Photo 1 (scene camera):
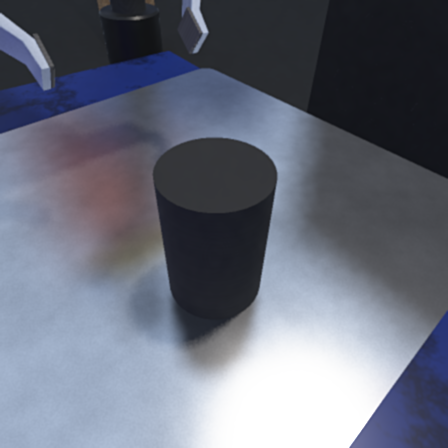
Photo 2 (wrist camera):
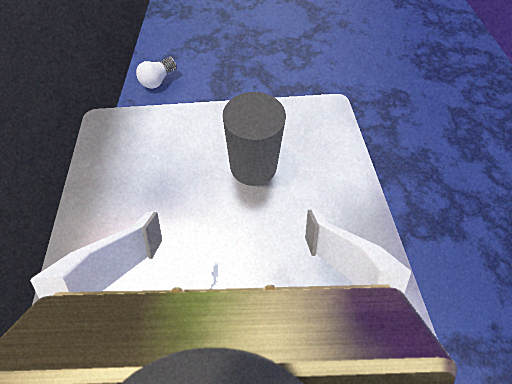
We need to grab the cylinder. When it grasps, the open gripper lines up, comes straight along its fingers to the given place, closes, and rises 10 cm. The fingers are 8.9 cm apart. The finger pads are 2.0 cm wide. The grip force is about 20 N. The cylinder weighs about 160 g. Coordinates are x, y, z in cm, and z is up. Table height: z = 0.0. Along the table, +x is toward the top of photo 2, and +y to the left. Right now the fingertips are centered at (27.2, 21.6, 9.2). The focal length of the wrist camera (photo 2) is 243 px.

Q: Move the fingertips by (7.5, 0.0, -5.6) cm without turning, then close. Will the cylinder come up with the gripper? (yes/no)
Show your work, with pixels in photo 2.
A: Open fingertips: (194, 168) and (287, 167)
Their height above the table: 3.6 cm
Way in: clear.
The fingers overlap it by 0.9 cm from their tips.
They meet a corner or a slope.
That's too steep for friction to hold.
Answer: no
